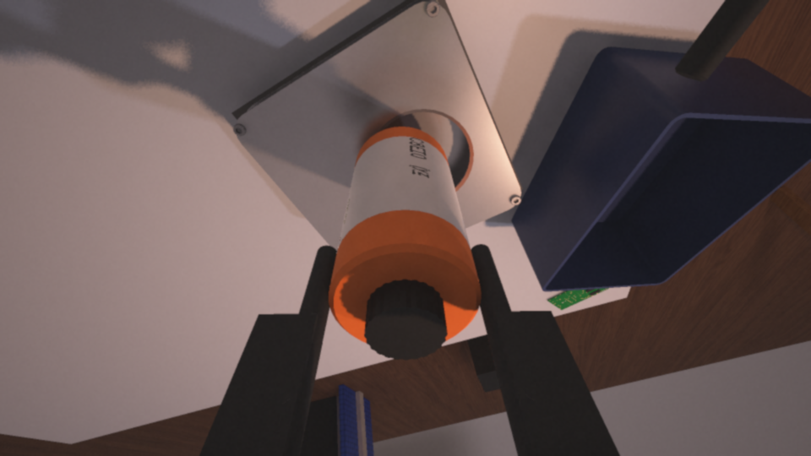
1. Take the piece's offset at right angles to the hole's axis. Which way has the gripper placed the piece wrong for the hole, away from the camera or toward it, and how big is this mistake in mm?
Away from the camera, 2.8 mm.
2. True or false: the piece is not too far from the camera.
False
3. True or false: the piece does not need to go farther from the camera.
True
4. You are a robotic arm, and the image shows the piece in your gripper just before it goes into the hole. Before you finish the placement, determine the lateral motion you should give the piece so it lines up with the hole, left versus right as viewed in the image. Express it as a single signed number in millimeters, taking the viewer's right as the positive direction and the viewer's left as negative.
+12.0 mm
